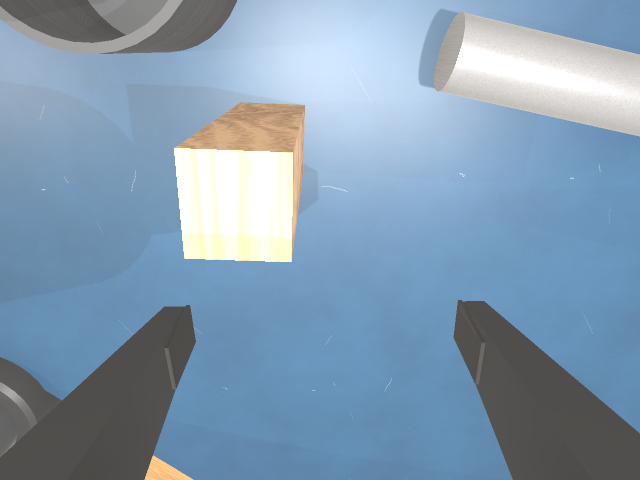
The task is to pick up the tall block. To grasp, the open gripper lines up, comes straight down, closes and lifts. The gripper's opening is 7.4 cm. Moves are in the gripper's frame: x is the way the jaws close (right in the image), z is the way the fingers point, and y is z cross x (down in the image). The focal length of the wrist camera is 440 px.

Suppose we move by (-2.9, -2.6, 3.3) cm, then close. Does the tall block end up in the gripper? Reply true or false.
true
